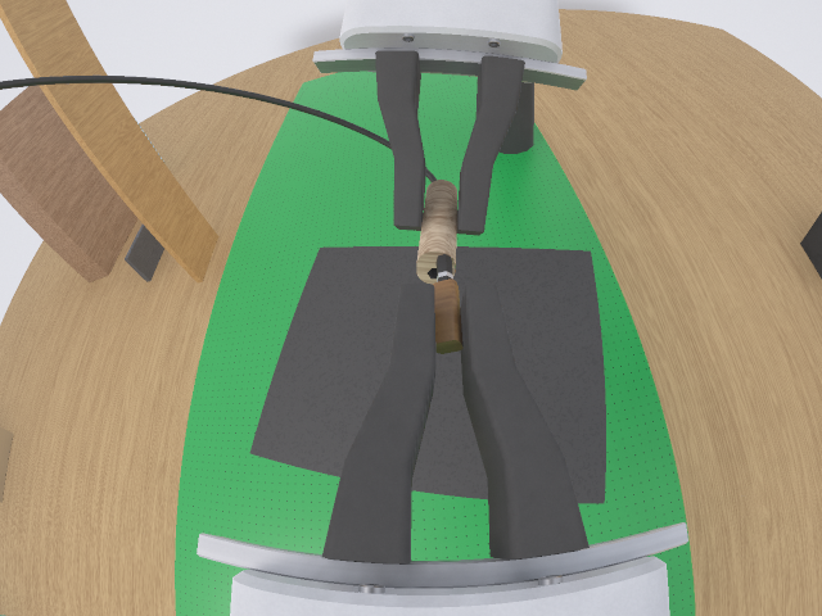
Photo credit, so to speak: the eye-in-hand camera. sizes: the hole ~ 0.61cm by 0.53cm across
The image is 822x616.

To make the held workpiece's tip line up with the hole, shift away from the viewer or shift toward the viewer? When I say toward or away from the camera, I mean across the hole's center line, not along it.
Away
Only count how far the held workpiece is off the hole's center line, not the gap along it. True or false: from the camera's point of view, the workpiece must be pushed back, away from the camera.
True
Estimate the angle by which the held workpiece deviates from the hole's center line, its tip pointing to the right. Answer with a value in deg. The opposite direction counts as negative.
-5
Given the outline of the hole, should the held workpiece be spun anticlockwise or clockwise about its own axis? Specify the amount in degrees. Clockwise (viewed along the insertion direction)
Unclear from this view: somewhere between 35° clockwise and 6° clockwise. A closer look or another angle would help.
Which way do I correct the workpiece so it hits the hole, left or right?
left
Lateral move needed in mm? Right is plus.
-2.5 mm
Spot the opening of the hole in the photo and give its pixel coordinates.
(435,273)
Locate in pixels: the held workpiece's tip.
(443,259)
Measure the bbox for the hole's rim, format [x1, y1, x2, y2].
[428, 268, 443, 278]
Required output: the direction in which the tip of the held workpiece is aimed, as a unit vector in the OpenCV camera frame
[0.01, -0.79, 0.61]
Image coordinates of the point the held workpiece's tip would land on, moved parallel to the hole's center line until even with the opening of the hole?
(443,258)
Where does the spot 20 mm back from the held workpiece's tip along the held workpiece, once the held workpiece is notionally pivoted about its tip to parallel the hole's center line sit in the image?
(441,303)
